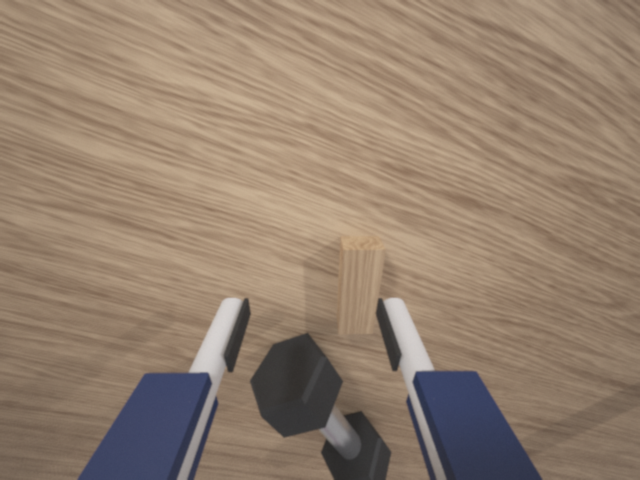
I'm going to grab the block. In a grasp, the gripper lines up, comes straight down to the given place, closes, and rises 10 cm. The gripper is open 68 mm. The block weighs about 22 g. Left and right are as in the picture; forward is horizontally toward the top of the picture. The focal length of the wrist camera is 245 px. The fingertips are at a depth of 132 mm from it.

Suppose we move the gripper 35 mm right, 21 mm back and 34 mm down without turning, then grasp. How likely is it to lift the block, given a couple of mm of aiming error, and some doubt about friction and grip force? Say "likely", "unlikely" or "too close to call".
too close to call

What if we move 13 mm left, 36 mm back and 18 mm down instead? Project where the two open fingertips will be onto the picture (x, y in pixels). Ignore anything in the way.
[244, 326] and [345, 326]

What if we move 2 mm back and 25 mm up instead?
[237, 348] and [388, 348]

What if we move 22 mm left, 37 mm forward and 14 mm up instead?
[175, 261] and [340, 262]

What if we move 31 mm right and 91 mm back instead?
[310, 401] and [405, 400]
